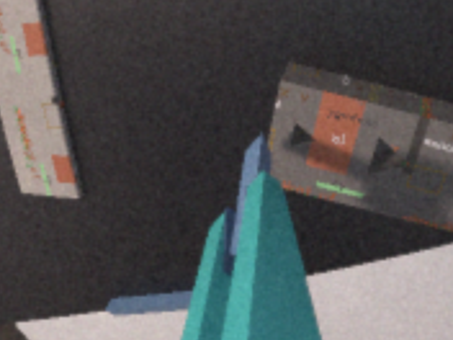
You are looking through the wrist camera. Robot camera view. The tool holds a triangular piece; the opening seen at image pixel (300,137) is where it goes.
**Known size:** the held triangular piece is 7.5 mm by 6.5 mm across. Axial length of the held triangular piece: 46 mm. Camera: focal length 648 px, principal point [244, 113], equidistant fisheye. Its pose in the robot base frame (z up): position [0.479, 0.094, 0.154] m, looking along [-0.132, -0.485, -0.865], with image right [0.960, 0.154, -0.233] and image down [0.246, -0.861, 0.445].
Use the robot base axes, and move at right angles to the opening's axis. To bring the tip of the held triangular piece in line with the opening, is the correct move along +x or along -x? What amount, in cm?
+x, 1.01 cm

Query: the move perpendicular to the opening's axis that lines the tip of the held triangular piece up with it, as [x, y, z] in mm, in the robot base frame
[10.1, 0.4, 0.0]

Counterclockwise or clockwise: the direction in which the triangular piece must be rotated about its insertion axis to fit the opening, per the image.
counterclockwise

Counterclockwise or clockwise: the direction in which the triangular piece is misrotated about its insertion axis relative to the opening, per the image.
clockwise

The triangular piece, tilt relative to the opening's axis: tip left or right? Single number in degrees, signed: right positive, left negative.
-8

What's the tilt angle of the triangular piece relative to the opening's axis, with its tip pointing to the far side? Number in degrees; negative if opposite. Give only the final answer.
4

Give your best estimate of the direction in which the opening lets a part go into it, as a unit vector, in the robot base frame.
[0.00, 0.00, -1.00]

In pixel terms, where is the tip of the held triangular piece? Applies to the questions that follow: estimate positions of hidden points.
[260, 146]

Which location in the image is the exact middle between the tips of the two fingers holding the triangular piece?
[244, 201]

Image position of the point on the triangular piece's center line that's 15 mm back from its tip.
[256, 174]

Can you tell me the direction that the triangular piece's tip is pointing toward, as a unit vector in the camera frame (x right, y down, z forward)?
[0.08, -0.44, 0.89]

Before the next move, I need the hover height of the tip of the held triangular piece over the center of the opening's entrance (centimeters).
1.00 cm

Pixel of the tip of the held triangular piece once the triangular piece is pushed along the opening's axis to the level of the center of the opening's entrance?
[267, 129]

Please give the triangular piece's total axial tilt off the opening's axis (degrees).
9°
